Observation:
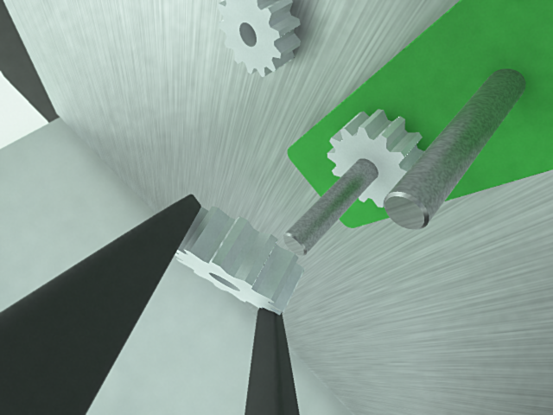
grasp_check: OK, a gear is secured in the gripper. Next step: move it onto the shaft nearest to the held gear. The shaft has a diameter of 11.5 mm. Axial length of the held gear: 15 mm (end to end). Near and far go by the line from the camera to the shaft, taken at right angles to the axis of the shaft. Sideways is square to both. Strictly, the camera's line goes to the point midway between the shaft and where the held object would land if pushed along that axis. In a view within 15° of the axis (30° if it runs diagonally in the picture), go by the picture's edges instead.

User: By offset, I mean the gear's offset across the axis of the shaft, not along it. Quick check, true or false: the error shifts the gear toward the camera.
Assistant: True
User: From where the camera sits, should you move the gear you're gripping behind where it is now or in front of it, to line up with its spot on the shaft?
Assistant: Behind
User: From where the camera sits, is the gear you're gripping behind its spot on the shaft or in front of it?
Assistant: In front
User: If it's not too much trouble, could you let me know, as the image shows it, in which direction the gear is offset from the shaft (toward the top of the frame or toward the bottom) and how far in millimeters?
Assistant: Toward the top of the frame, 12 mm
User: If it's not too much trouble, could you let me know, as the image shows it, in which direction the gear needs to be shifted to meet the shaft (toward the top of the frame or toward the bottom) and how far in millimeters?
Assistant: Toward the bottom of the frame, 12 mm
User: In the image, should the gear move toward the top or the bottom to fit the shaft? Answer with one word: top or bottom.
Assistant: bottom
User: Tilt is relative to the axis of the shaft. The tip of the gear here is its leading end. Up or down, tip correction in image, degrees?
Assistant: Down 15°
